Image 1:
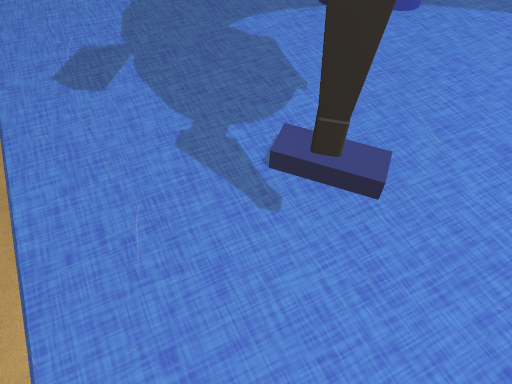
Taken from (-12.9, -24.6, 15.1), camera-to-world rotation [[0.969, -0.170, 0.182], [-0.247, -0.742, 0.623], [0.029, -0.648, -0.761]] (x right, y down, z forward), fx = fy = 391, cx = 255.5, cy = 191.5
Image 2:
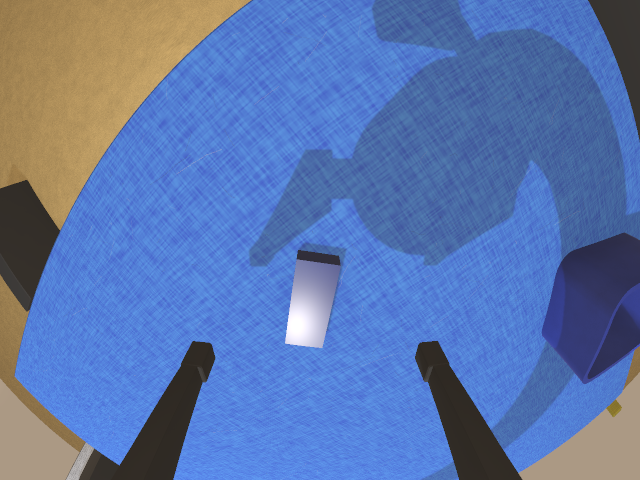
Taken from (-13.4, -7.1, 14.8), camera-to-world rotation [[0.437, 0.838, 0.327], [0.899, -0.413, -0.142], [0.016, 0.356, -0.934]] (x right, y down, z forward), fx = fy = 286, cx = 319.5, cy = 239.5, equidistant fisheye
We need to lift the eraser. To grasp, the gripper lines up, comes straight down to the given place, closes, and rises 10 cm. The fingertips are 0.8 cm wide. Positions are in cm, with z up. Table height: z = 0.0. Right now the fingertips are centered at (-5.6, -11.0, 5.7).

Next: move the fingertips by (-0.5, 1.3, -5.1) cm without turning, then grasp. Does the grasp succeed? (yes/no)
yes

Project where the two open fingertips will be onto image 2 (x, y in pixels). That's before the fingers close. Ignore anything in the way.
(252, 278) and (408, 277)

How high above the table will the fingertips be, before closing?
0.6 cm
